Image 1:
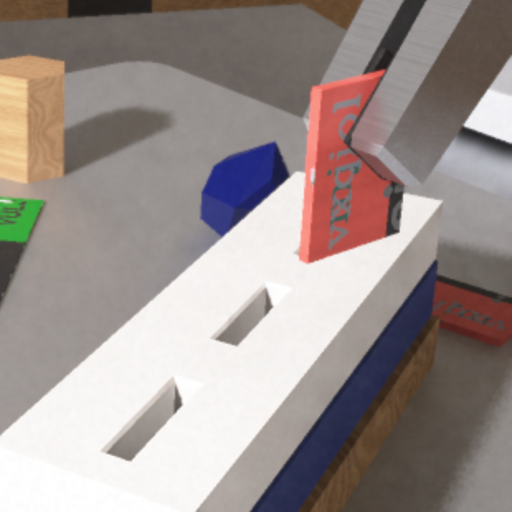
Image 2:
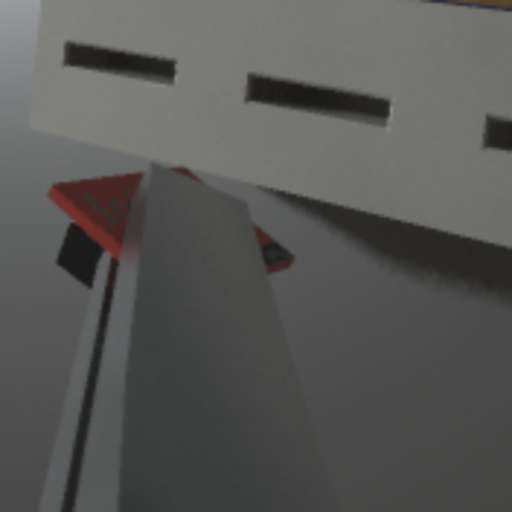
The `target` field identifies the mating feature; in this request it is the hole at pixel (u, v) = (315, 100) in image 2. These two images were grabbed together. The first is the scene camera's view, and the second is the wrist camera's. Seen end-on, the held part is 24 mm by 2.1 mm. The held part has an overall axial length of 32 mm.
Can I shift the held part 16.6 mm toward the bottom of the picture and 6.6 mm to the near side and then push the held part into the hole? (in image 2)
No. That move goes the wrong way. Turn the held part 23° counterclockwise, as seen from its rear end. Shift the held part 16.6 mm toward the top of the picture and 6.6 mm to the near side. Then slide it straight in.

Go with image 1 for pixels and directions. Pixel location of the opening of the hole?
(252, 312)

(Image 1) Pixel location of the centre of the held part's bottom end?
(350, 246)

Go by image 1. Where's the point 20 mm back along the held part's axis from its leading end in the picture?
(359, 142)

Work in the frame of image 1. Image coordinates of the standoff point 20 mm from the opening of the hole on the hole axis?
(258, 217)

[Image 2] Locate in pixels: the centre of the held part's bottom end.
(235, 215)

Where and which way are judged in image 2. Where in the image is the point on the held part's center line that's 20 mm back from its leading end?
(160, 231)

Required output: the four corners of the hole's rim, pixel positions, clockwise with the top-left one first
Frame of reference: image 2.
(250, 75), (389, 100), (385, 128), (247, 101)

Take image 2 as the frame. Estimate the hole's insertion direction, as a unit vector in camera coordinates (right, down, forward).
[0.59, -0.04, 0.80]

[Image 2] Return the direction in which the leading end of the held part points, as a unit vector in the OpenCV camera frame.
[0.58, -0.04, 0.81]

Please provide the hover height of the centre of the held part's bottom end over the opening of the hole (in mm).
18.7

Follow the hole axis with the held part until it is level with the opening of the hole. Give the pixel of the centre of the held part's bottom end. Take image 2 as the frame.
(295, 202)

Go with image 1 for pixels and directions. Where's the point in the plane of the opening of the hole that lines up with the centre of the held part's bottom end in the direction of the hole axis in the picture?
(341, 339)

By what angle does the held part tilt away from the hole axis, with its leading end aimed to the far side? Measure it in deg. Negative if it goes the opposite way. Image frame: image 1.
-1

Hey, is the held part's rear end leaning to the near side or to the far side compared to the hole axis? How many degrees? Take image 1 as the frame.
1° to the far side
